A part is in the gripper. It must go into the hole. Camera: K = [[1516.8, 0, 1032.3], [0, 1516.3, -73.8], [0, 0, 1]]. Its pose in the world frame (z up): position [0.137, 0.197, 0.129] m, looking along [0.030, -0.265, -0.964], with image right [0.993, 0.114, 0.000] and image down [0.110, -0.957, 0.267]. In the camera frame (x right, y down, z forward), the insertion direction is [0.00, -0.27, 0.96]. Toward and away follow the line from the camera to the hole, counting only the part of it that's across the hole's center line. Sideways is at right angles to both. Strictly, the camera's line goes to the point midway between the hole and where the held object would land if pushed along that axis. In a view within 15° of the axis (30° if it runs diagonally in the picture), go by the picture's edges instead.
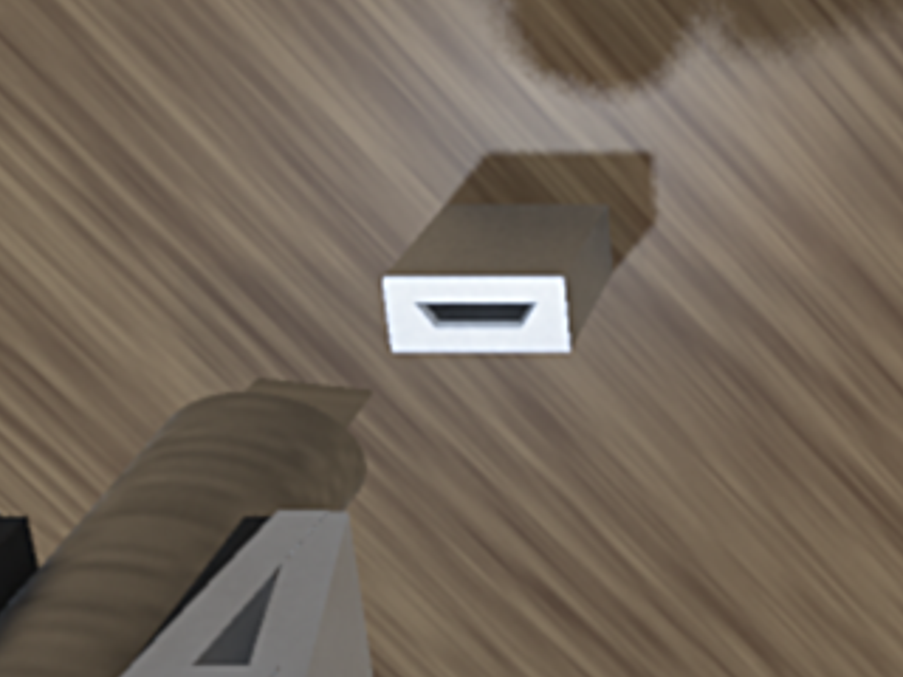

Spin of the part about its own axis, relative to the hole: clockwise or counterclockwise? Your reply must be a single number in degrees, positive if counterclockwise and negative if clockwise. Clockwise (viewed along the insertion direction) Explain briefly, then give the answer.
Across its leading end, its midline runs from (260, 385) to (372, 397)
Matched to the hole, that would run from (260, 391) to (372, 391)
So it's rolled about 7° clockwise
=> -7
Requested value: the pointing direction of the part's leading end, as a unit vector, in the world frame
[0.00, 0.00, -1.00]
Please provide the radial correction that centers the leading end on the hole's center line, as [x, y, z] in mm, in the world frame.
[5.4, -3.5, 0.0]
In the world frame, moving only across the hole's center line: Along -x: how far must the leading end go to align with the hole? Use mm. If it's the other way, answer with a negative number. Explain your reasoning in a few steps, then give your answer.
Move right ≈ 6.4 mm, along [0.86, -0.52, 0.00]
Move to the far side ≈ 0.3 mm, along [-0.52, -0.86, 0.00]
x: 6.4 × 0.86 + 0.3 × -0.52 = 5.3 mm
=> -5.3
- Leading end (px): (316, 391)
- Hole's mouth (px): (477, 315)
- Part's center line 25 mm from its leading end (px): (116, 638)
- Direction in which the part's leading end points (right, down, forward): [0.00, -0.27, 0.96]
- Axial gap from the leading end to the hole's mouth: 18.1 mm
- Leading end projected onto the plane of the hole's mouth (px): (413, 271)
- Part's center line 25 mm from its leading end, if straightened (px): (116, 638)
